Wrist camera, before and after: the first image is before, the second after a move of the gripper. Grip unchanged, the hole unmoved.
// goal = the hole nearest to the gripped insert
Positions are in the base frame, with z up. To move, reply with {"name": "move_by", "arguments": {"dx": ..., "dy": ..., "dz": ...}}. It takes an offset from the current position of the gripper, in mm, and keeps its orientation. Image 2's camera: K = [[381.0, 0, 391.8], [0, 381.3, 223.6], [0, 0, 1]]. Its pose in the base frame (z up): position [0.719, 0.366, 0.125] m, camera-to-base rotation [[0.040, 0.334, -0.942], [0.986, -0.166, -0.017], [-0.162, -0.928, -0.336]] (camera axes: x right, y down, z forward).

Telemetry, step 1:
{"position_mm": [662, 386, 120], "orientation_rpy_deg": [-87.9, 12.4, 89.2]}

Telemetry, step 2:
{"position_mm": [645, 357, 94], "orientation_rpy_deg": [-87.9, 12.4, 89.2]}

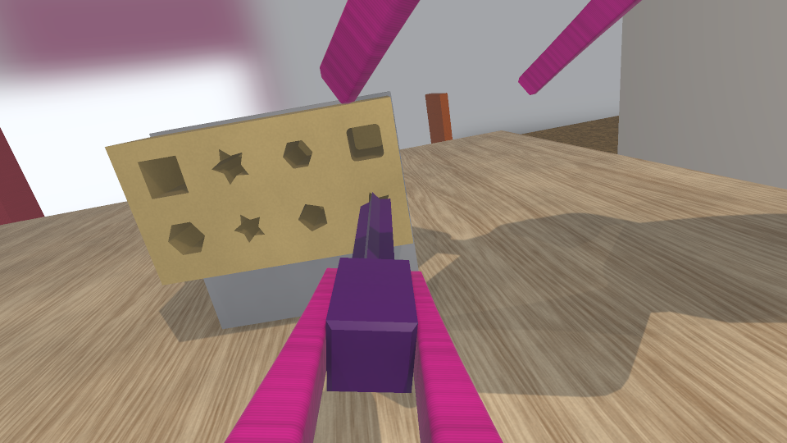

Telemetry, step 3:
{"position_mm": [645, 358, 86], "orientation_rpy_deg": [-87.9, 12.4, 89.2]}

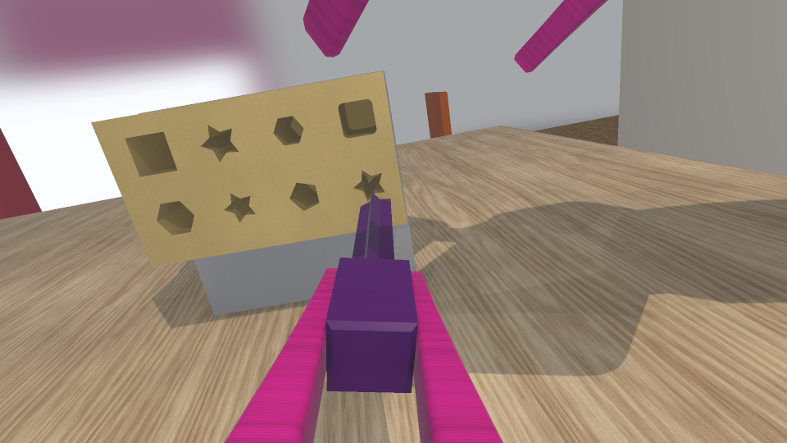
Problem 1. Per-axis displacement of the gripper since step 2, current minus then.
[0, 1, -8]
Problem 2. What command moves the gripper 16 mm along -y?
{"name": "move_by", "arguments": {"dx": 0, "dy": -16, "dz": 0}}
